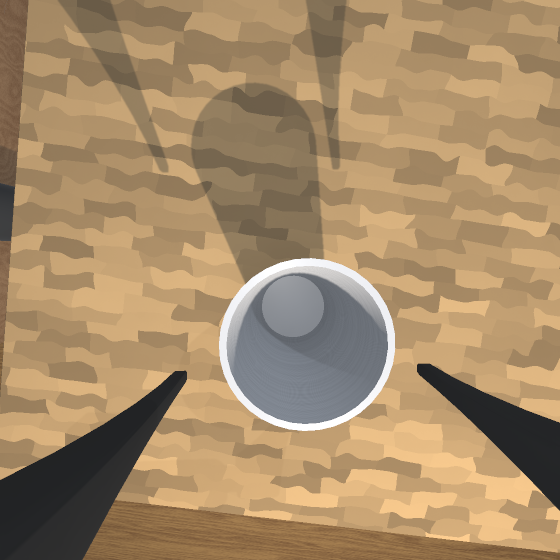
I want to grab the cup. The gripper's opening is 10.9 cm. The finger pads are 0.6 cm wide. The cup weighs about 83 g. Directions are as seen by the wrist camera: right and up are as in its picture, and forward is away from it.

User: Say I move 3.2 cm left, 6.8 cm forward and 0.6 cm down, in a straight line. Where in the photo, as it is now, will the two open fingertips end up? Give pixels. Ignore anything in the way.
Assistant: (170, 352) and (326, 348)

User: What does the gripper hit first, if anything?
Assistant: The cup

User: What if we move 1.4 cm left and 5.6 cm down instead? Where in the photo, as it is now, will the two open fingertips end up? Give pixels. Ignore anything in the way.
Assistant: (157, 495) and (387, 486)

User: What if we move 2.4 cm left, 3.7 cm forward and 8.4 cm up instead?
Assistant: (165, 214) and (348, 210)

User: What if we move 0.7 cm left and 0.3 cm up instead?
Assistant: (171, 369) and (401, 362)

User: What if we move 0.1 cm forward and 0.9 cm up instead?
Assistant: (187, 356) and (415, 349)

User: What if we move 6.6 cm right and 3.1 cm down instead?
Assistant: (326, 441) and (554, 433)

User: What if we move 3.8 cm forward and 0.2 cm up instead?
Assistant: (206, 352) and (388, 346)

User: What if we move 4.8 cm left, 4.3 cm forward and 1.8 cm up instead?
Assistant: (130, 323) and (307, 318)
